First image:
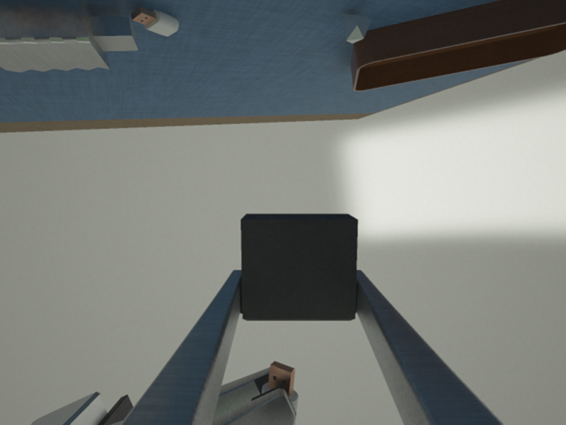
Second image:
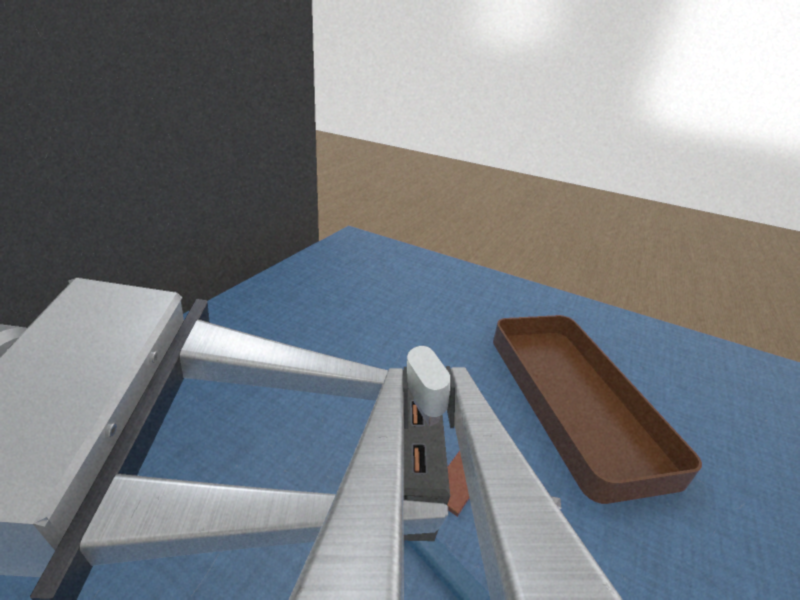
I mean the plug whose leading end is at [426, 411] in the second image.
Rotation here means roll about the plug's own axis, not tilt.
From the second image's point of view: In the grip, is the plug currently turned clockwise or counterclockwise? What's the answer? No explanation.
Counterclockwise
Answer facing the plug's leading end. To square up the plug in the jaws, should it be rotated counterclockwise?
Yes
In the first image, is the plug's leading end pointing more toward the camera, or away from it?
Toward
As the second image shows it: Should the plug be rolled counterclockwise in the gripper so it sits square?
No
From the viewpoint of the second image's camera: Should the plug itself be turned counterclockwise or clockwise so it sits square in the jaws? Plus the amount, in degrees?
Clockwise, 28°
